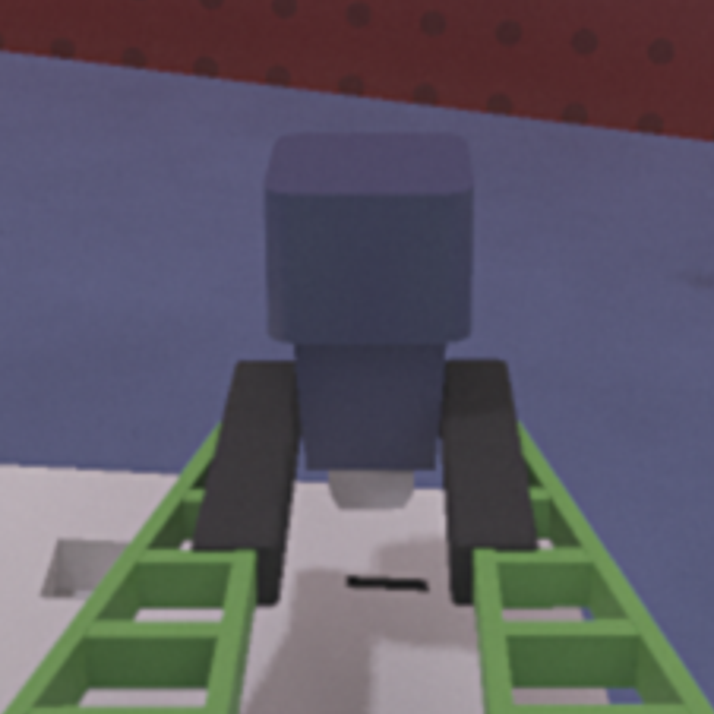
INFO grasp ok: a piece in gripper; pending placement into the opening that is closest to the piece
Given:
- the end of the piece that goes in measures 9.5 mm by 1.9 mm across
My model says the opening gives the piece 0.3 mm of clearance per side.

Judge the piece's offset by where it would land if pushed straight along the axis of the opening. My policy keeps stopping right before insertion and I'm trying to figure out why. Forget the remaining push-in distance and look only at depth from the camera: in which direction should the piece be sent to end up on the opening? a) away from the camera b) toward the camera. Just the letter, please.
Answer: a

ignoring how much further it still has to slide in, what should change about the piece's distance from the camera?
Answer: make it farther

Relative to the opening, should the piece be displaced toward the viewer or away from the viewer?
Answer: Away from the viewer

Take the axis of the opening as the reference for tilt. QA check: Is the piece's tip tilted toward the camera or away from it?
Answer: The tip is tilted 2° away from the camera.

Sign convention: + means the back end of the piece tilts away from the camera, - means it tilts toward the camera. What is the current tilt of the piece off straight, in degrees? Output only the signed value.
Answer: -2

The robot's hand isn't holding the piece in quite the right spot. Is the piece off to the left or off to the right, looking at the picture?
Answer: It's off to the left.

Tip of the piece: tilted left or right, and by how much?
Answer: Right by 6°

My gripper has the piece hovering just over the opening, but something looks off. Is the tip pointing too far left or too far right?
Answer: Too far right.
